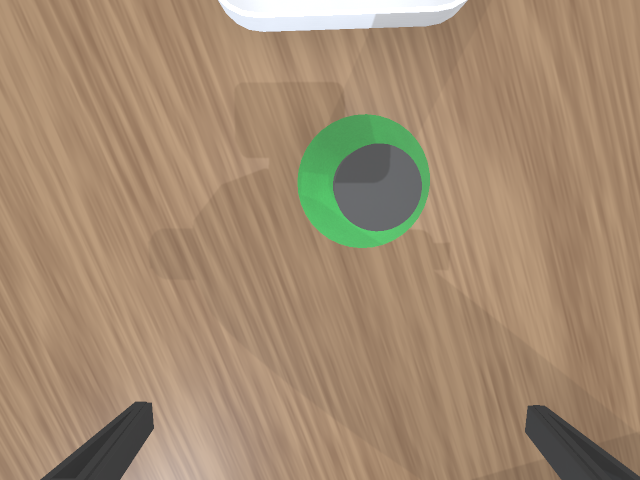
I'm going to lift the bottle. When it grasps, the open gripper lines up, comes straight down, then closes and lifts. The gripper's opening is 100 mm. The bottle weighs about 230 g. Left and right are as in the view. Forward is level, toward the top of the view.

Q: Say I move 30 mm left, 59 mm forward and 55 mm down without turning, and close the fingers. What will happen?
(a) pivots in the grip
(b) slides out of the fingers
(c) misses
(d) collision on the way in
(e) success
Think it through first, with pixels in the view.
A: Open fingertips: (126, 185) and (387, 186)
Their height above the table: 130 mm
Way in: a finger hits the bottle at (399, 201).
Answer: d
